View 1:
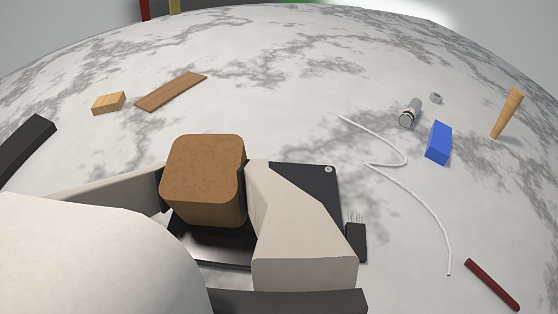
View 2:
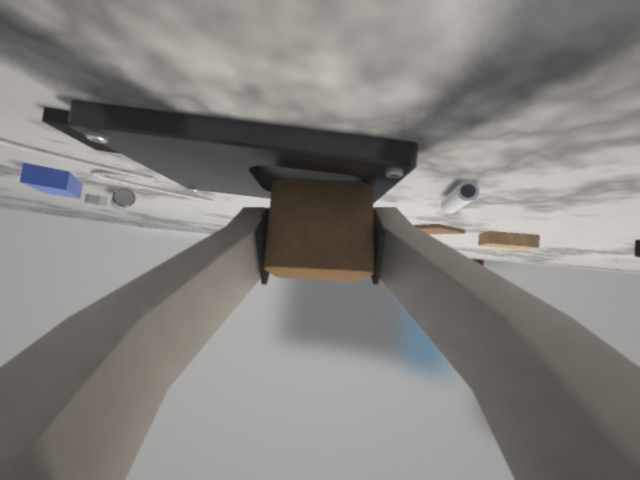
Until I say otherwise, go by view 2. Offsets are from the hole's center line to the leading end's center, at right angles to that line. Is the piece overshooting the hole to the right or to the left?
right
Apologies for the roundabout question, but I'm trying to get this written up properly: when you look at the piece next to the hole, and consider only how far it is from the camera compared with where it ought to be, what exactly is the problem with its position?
It's too far from the camera
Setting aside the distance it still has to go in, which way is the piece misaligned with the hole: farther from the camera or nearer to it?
Farther
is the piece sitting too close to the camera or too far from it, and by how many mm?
too far from the camera, 2 mm
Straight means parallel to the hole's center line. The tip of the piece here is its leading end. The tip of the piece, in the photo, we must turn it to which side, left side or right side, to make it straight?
right
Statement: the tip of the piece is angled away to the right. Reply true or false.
false
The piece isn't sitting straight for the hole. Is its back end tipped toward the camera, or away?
Toward
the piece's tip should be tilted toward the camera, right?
yes
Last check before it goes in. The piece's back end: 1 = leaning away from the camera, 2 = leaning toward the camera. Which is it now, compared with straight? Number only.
2
